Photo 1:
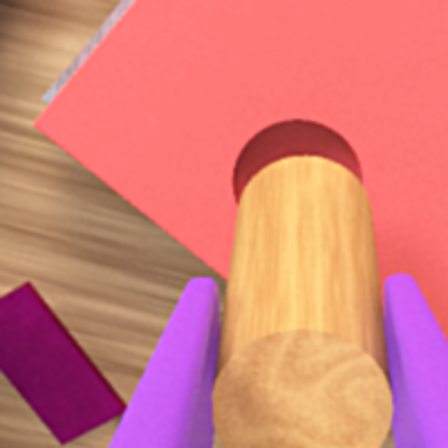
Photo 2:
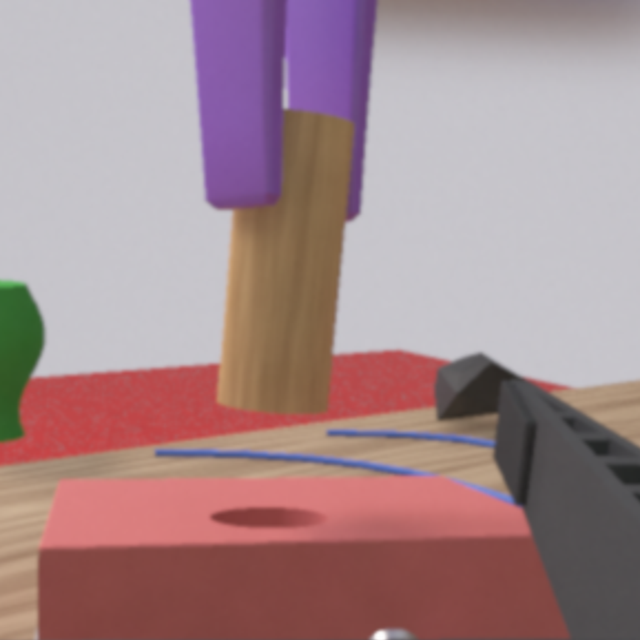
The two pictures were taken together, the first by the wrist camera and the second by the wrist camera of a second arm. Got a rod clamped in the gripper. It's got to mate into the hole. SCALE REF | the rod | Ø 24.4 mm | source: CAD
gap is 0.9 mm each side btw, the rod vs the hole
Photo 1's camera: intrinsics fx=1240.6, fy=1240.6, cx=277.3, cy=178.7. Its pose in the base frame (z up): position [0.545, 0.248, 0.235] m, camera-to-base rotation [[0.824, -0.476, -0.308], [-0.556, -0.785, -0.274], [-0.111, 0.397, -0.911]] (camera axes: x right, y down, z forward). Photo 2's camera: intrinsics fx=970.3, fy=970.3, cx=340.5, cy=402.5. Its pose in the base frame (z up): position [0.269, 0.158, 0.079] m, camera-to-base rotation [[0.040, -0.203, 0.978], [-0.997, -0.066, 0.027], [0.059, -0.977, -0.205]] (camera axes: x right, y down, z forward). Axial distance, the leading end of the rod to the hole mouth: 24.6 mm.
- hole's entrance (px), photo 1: [297, 182]
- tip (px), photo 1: [304, 219]
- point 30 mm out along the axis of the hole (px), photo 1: [297, 233]
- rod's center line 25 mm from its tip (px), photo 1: [303, 283]
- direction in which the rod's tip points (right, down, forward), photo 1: [0.03, -0.38, 0.92]
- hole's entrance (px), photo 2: [269, 517]
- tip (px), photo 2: [272, 405]
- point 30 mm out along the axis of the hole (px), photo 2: [272, 381]
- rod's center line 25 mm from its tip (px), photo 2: [282, 291]
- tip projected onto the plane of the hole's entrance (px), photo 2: [270, 516]
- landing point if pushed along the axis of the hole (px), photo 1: [304, 178]

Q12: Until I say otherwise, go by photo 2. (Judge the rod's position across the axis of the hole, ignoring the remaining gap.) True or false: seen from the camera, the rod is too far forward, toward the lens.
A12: False

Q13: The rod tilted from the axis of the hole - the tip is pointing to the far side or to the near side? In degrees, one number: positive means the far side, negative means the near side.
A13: 4

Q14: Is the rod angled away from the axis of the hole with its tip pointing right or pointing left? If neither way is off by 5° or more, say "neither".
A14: neither
